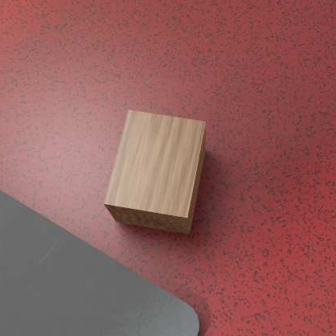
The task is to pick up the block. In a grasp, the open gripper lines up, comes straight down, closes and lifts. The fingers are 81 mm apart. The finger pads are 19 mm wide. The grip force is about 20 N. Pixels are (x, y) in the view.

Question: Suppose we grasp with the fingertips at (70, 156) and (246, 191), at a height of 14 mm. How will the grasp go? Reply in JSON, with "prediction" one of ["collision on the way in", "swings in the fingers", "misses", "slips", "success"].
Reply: {"prediction": "success"}
